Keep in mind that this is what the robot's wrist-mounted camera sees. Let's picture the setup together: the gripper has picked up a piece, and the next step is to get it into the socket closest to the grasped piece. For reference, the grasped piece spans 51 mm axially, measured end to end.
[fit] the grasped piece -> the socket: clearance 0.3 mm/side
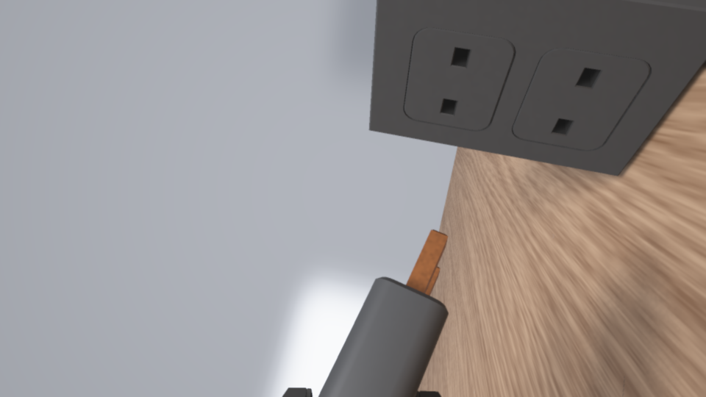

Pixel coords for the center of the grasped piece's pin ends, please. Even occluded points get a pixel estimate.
[435, 253]
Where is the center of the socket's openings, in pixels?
[454, 84]
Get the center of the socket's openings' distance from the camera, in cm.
17.0 cm
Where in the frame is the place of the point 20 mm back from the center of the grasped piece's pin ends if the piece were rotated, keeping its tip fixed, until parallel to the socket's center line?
[424, 330]
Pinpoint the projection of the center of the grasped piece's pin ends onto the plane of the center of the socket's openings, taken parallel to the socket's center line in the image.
[463, 70]
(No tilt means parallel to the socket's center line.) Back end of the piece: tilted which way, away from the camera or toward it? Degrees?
Away from the camera, 10°
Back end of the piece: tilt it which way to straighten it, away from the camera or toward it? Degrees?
Toward the camera, 10°
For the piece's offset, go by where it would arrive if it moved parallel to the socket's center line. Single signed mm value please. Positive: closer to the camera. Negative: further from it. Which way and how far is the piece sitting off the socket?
6.1
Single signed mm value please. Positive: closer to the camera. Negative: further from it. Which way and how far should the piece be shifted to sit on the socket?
-6.1
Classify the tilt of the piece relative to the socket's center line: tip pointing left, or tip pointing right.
Right
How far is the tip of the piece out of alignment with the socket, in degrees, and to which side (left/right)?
14 degrees, right
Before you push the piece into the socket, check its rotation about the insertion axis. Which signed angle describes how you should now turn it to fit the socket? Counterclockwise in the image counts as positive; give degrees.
-2°
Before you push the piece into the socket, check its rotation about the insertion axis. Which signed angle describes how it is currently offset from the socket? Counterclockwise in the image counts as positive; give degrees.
+2°
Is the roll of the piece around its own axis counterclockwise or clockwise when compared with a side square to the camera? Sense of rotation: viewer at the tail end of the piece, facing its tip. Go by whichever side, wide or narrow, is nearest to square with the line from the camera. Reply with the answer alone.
Counterclockwise
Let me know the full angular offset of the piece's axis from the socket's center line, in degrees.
17
